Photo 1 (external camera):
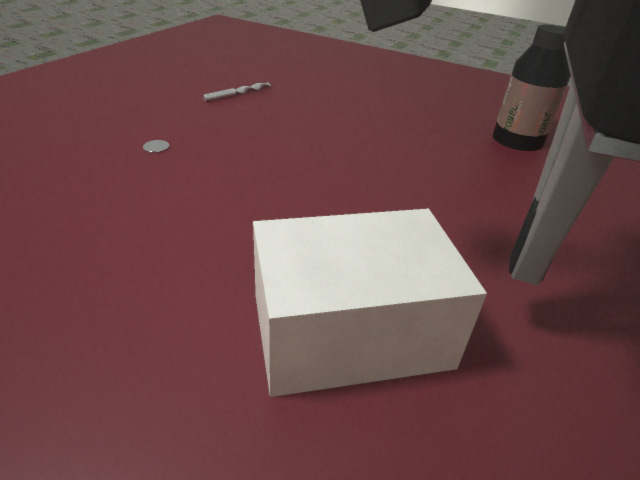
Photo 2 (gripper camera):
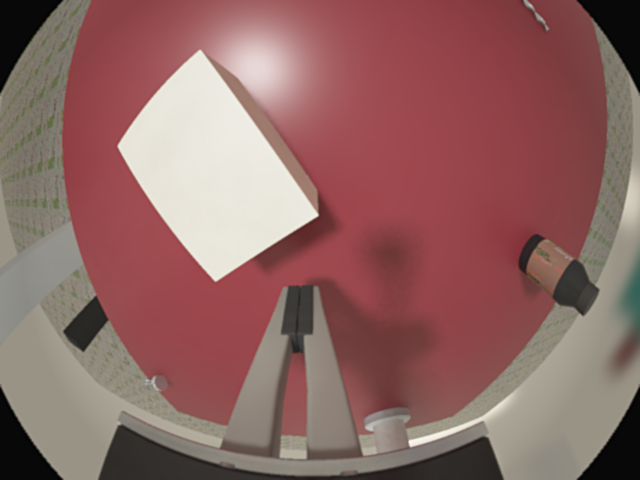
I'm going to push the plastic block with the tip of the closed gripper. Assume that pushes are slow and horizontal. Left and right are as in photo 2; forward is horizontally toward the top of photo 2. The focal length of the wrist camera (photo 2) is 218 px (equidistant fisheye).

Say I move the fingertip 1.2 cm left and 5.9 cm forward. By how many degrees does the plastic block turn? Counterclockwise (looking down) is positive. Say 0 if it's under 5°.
12

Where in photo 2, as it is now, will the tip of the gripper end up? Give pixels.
[272, 197]

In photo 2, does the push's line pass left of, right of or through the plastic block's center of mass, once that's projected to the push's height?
Right of it
